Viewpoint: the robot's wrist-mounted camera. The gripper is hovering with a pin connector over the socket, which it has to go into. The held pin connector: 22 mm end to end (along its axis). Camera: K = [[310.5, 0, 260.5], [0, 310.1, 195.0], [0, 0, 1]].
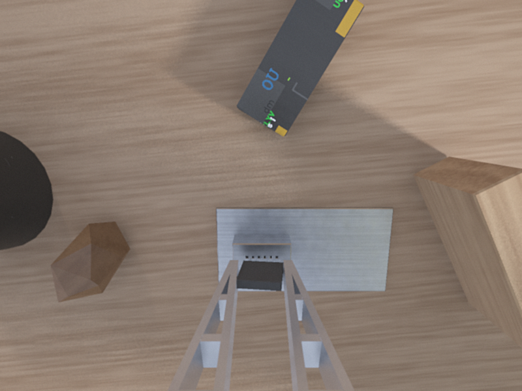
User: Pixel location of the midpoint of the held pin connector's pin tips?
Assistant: (264, 259)
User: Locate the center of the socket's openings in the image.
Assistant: (261, 257)
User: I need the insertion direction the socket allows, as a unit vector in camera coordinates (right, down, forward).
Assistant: [0.00, -0.22, 0.98]
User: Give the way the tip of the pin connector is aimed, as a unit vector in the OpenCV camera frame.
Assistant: [0.11, -0.22, 0.97]
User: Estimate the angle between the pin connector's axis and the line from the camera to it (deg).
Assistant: 25 degrees
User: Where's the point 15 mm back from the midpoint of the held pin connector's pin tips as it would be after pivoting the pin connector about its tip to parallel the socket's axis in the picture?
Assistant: (265, 275)
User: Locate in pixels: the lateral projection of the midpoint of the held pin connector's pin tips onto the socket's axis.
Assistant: (261, 258)
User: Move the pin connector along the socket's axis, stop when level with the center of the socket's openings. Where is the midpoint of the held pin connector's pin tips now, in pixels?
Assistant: (264, 258)
